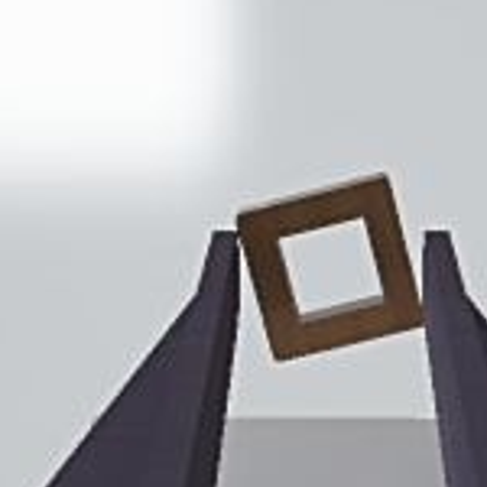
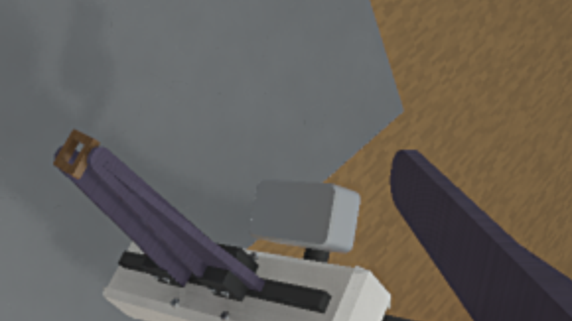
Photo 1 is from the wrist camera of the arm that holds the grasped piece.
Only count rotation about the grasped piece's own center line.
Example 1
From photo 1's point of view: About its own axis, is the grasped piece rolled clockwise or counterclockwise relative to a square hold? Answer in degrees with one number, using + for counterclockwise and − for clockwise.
15
